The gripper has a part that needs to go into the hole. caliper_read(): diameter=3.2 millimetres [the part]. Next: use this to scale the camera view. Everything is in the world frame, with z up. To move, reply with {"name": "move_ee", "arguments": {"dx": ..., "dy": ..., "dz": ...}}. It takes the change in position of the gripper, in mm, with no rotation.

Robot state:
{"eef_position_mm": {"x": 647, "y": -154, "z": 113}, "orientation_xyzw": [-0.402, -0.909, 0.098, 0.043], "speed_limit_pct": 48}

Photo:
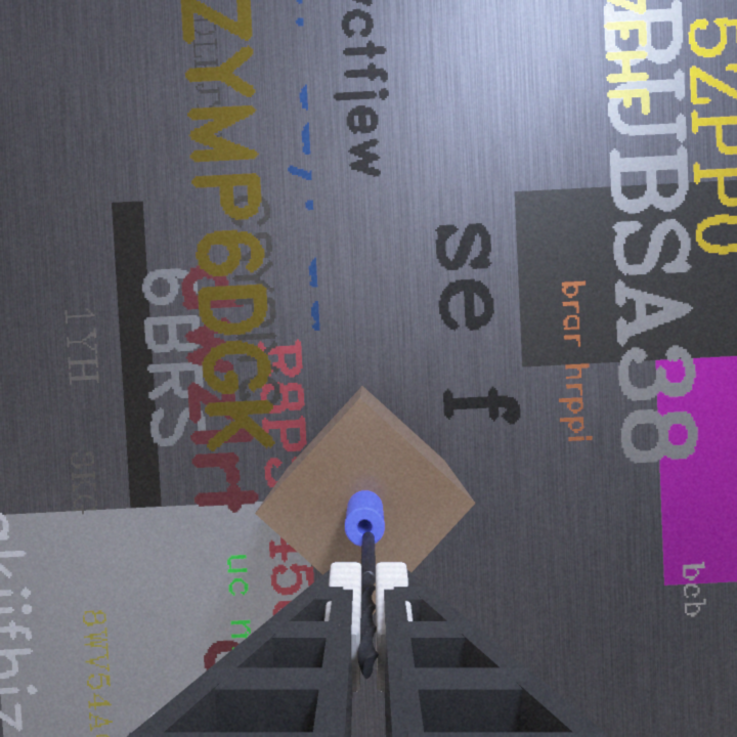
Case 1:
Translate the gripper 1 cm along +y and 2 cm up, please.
{"name": "move_ee", "arguments": {"dx": 0, "dy": 10, "dz": 20}}
